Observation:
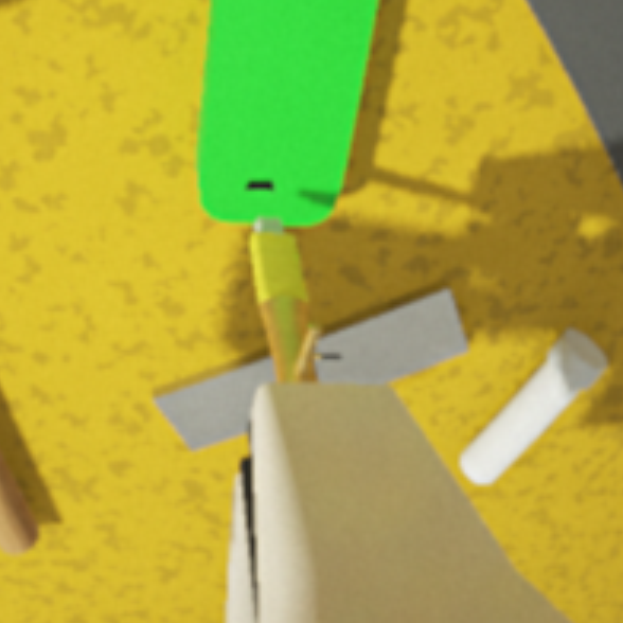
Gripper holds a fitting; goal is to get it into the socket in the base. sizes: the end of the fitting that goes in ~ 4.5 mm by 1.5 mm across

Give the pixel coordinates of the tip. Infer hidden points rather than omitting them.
[268, 221]
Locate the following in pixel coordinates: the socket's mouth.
[260, 185]
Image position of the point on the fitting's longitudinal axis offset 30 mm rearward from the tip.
[293, 359]
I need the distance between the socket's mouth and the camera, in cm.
13.8 cm
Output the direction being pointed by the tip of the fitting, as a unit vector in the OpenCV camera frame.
[-0.04, -0.63, 0.78]
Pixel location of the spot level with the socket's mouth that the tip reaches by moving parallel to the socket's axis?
[260, 185]
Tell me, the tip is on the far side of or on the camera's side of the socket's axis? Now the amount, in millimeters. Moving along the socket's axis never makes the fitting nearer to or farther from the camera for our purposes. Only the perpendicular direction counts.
0 mm
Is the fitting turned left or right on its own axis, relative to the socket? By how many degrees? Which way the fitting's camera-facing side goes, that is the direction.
Unclear from this view: somewhere between 5° left and 29° right. A closer look or another angle would help.
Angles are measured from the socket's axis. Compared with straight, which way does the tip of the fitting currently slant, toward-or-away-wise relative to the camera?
Toward the camera
